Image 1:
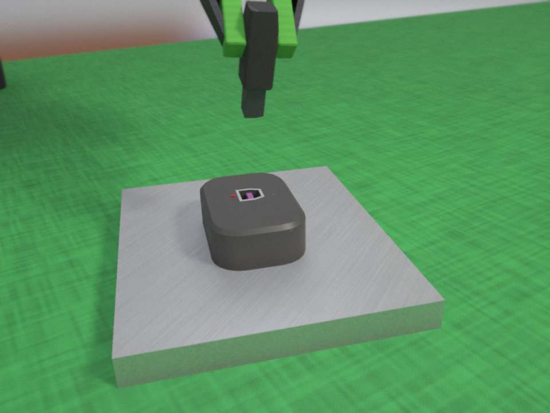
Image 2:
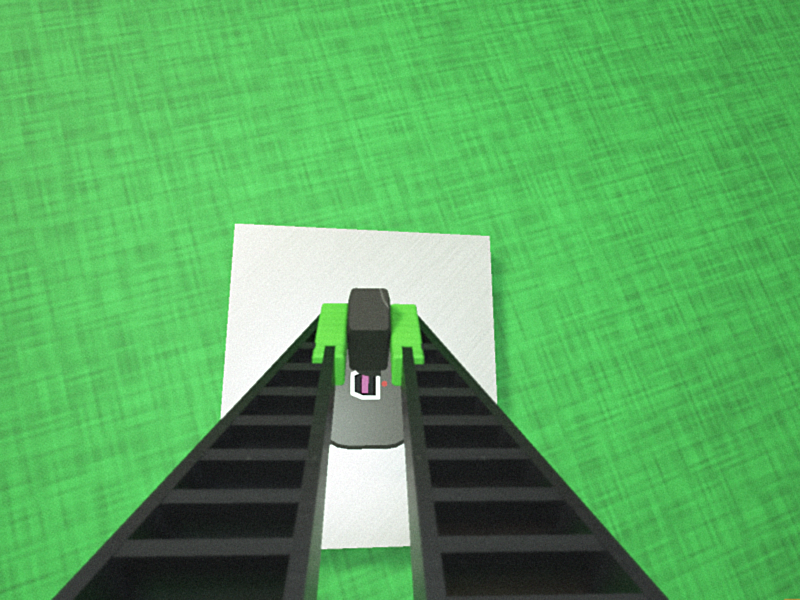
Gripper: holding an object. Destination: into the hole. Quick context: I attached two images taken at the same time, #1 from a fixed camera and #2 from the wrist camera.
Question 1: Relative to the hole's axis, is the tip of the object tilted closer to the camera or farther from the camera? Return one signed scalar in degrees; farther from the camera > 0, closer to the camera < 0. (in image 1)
11

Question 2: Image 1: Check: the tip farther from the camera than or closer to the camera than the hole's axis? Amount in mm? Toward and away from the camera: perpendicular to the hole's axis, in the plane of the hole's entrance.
2.7 mm closer

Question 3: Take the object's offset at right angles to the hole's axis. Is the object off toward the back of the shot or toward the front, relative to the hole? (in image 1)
Toward the front

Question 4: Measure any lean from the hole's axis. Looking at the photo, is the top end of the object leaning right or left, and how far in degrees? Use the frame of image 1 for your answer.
Right, 7°
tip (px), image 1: [252, 113]
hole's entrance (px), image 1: [250, 194]
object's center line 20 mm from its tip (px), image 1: [256, 61]
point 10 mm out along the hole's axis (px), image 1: [249, 171]
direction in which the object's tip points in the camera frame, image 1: [-0.11, 0.79, 0.60]
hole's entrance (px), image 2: [365, 383]
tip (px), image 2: [368, 363]
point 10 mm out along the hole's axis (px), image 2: [367, 381]
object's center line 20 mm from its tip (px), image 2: [368, 338]
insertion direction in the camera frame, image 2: [-0.14, 0.24, 0.96]
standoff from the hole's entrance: 34.2 mm
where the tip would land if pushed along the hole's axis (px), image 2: [360, 375]
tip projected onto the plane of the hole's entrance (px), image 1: [255, 196]
